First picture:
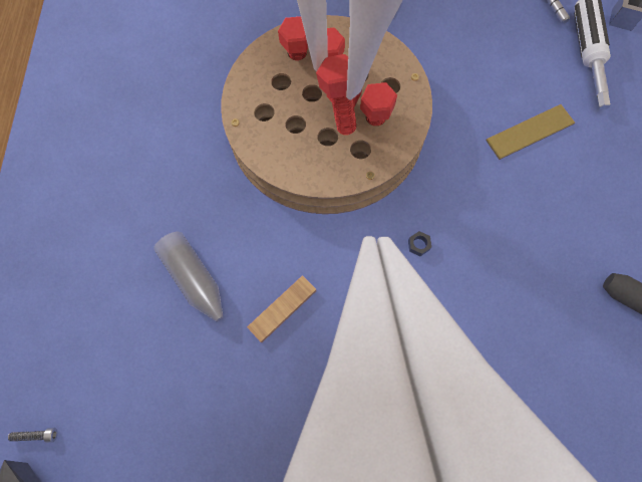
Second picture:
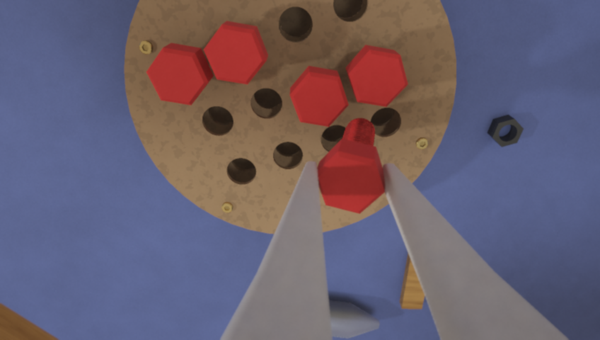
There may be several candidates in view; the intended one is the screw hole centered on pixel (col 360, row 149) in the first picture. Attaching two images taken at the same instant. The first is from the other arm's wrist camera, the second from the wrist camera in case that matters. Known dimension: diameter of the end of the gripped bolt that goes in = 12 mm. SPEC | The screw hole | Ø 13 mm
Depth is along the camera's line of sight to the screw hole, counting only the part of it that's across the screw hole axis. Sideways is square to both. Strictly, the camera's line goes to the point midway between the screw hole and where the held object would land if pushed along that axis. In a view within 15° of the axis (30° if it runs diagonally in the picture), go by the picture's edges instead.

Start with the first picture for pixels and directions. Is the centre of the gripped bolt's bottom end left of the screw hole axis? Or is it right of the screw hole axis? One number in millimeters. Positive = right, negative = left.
-9.5
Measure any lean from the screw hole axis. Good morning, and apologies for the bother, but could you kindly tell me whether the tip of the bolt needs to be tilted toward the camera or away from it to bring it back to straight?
Away
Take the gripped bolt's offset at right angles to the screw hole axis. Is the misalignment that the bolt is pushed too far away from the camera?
Yes
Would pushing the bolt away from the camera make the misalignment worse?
Yes
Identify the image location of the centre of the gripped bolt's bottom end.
(346, 127)
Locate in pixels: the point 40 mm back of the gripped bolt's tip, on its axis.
(338, 77)
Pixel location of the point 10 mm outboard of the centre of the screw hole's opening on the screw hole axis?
(361, 141)
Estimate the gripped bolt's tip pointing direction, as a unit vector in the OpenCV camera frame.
[0.16, 0.44, 0.88]
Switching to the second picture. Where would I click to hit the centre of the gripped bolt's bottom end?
(360, 131)
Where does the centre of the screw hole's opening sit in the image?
(385, 122)
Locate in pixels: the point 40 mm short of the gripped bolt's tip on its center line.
(351, 174)
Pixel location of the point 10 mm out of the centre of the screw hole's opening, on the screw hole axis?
(390, 130)
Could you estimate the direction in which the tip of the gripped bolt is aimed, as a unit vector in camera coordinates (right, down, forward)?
[0.20, -0.41, 0.89]
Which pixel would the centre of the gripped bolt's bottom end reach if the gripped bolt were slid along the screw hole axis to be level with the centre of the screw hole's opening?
(356, 122)
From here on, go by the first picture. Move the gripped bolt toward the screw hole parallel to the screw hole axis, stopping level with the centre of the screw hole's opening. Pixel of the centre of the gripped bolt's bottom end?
(346, 137)
